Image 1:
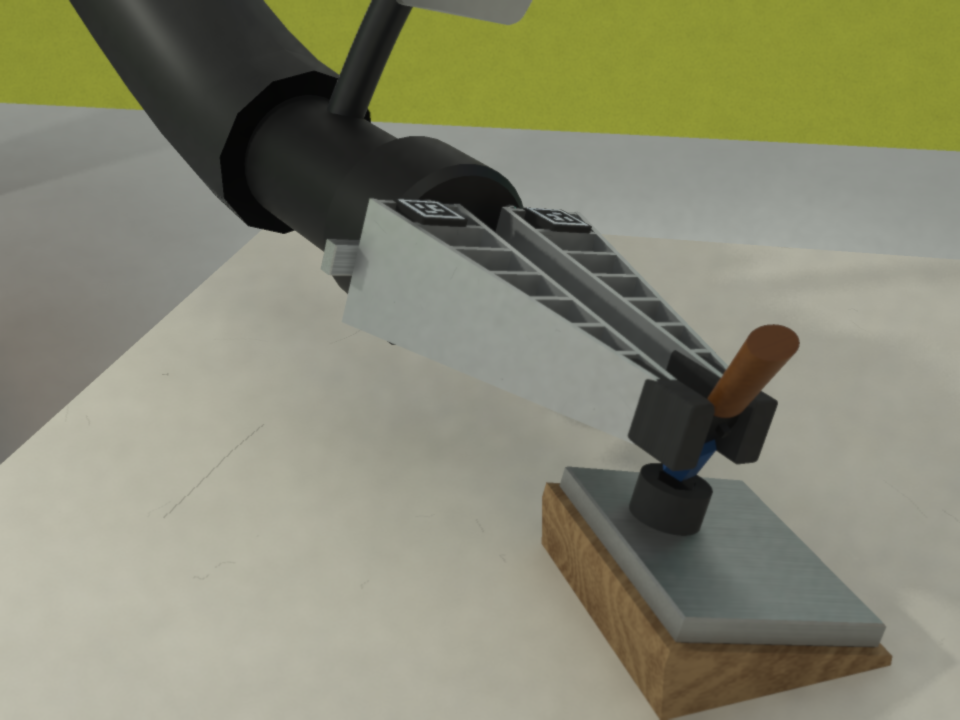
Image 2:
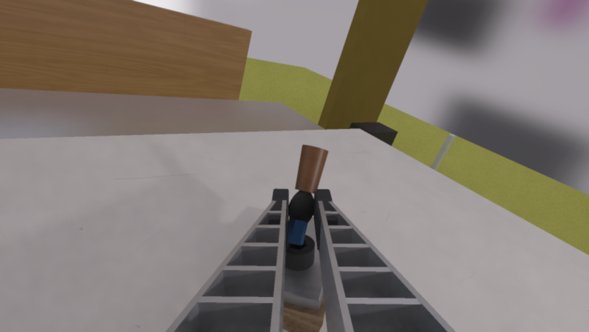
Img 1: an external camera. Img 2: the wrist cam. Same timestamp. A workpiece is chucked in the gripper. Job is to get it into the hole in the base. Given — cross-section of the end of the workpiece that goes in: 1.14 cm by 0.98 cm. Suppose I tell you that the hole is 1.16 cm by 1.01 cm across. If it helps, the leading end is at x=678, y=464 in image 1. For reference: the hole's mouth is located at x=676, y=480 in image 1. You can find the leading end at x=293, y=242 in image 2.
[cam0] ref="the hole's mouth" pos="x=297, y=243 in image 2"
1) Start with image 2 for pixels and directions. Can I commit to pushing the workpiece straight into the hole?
No. Swing the workpiece's rear end 12.2° left and 28.0° closer to the camera, pivoting on its leading end. Twist it 21.9° clockwise, as seen from its rear end. Move the workpiece 2.4 mm right and 3.3 mm farther from the camera. Then guide it straight in.
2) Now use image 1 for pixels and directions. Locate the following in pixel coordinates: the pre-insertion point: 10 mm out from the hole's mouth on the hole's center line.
x=687, y=448
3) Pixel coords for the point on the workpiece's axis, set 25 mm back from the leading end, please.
x=717, y=414
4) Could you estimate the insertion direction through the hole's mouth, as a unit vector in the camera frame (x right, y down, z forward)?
[-0.25, 0.90, 0.35]
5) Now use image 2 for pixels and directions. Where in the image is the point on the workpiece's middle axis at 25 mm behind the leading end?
x=303, y=200
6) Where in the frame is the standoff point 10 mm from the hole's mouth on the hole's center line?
x=297, y=229
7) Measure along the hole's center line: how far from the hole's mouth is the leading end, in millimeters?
3.0 mm
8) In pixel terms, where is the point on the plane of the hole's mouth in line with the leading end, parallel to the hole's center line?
x=293, y=246
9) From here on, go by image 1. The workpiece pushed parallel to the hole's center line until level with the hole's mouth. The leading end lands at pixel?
x=674, y=474
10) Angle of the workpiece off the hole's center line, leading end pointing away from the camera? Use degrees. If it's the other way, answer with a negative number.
+27.8
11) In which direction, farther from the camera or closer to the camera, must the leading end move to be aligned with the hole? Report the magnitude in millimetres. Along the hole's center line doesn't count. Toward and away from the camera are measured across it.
4.0 mm closer
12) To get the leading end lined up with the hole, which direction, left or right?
Right
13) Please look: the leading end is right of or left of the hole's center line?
Left
